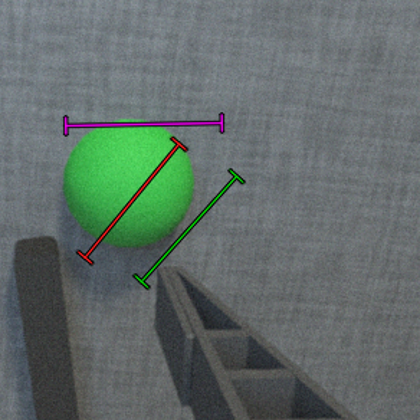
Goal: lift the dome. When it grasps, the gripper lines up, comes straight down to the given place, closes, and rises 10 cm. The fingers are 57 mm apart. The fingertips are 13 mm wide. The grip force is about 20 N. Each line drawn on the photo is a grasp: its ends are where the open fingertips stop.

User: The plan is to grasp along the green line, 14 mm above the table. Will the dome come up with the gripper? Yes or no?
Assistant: No
